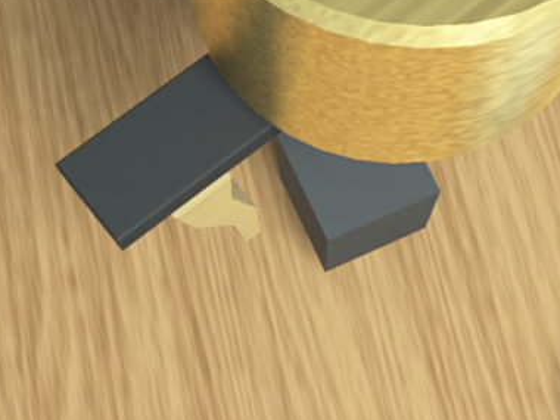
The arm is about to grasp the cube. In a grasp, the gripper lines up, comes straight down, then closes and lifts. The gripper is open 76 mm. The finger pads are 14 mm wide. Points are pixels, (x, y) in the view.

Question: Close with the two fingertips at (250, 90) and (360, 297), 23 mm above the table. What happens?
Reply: It's held firmly, and lifts cleanly.
